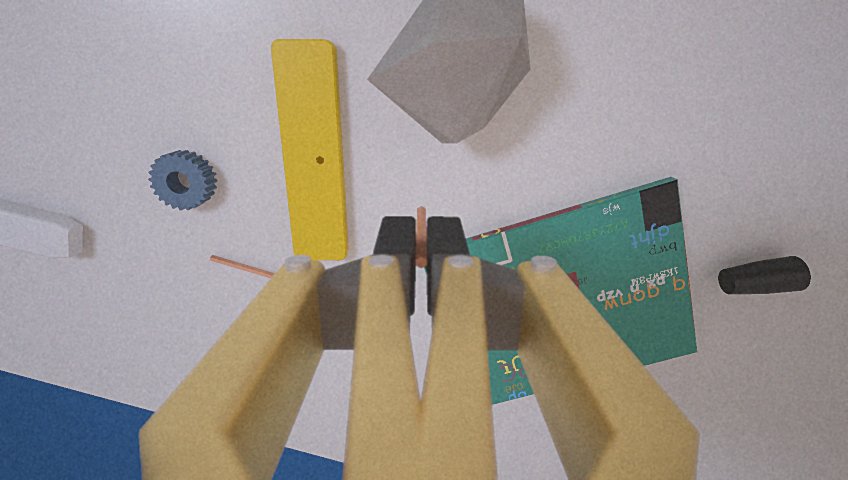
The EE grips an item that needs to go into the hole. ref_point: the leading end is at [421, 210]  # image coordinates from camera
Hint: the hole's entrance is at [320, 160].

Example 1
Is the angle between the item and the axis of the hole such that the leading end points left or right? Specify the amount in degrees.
0°

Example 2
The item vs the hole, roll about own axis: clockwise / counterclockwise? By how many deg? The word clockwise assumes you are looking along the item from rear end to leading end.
Hard to tell from this view: probably between 20° clockwise and 10° counterclockwise. I'd look again from closer, or from another side.

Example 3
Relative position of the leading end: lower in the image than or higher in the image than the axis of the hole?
lower
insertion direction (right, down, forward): [0.00, -0.36, 0.93]
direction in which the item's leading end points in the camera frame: [0.00, -0.36, 0.93]
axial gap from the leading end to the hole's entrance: 40 mm
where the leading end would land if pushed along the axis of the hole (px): [421, 181]
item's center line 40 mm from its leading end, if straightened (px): [421, 261]
